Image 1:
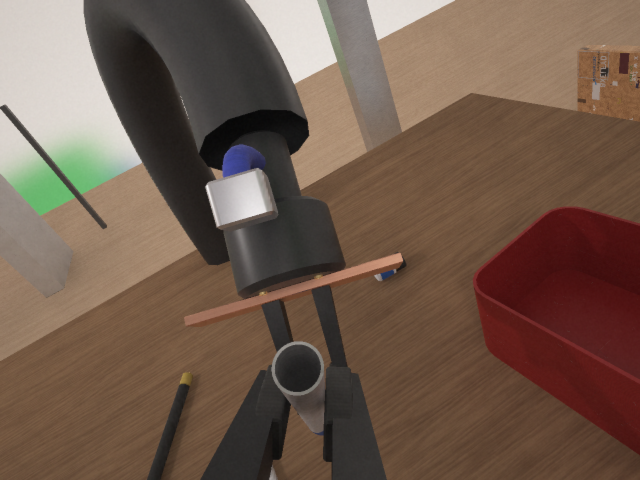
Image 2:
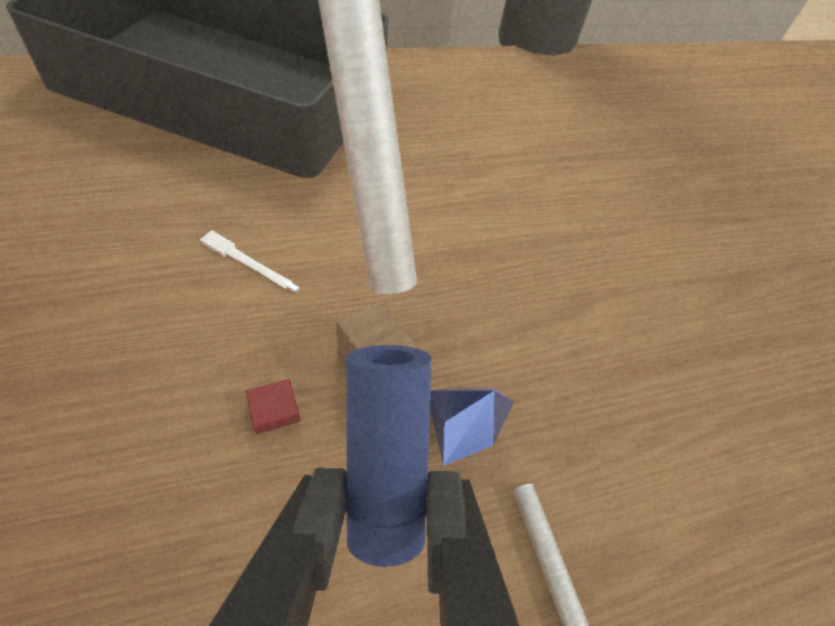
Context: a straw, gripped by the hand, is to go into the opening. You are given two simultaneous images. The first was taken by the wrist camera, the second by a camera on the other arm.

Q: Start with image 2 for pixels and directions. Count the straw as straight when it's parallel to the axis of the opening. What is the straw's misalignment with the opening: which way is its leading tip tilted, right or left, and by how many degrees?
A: Right, 9 degrees
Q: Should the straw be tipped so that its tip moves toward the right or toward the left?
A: Its tip should move toward the left.
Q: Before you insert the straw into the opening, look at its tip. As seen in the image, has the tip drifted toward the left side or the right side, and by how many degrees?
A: The right side, 9 degrees
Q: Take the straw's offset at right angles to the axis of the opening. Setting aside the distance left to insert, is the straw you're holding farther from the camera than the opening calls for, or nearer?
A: Nearer
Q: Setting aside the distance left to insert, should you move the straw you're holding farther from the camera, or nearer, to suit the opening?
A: Farther
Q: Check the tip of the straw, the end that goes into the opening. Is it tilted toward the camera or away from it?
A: Away from it
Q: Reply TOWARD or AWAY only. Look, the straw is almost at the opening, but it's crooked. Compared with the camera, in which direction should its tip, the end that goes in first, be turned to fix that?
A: TOWARD
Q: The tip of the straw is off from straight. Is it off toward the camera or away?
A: away
